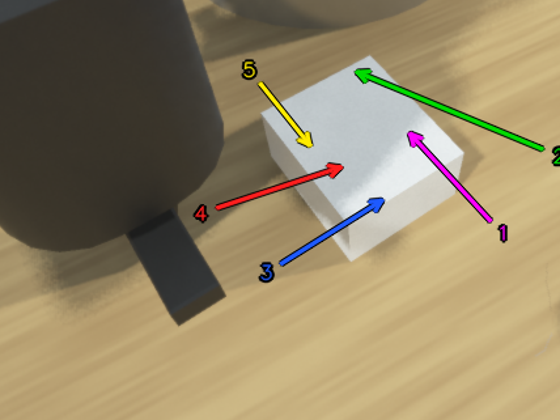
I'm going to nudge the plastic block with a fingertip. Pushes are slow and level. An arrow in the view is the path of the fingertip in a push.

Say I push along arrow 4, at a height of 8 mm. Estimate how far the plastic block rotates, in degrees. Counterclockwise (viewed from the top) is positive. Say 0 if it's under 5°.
0
